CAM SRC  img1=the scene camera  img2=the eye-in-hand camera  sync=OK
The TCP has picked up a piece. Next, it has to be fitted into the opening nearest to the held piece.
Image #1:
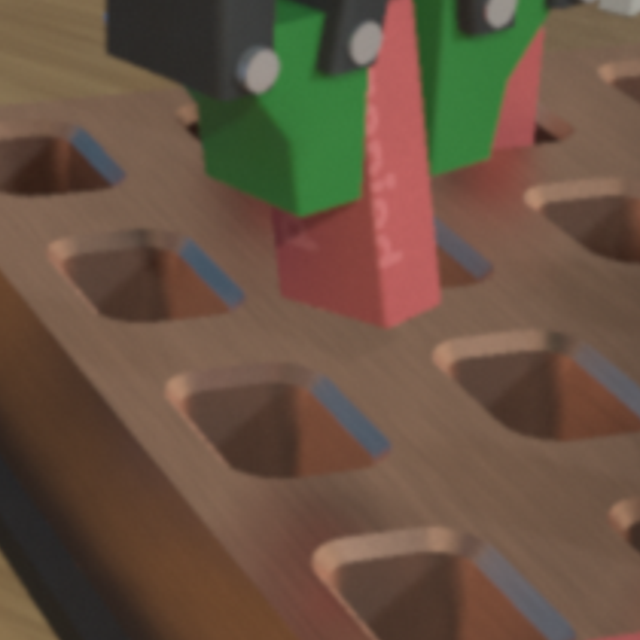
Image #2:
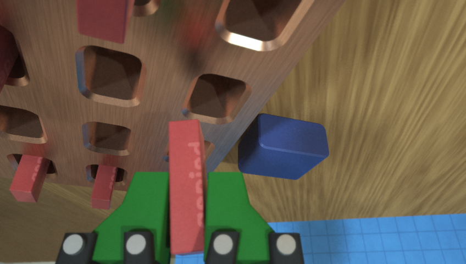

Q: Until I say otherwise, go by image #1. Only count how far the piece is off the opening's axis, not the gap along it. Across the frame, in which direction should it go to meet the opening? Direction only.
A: left
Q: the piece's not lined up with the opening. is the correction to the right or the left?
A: to the left
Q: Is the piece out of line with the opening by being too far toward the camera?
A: No
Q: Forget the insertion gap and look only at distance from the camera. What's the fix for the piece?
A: Move it toward the camera.
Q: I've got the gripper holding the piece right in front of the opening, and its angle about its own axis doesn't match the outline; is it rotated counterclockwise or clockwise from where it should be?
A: It's rotated 20° counterclockwise from where it should be.
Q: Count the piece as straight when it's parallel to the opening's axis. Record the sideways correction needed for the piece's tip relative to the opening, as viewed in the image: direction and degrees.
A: Left, 9°
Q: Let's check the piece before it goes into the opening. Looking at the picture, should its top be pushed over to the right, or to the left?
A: Right
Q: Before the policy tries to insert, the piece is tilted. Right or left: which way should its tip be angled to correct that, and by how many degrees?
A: Left, 9 degrees
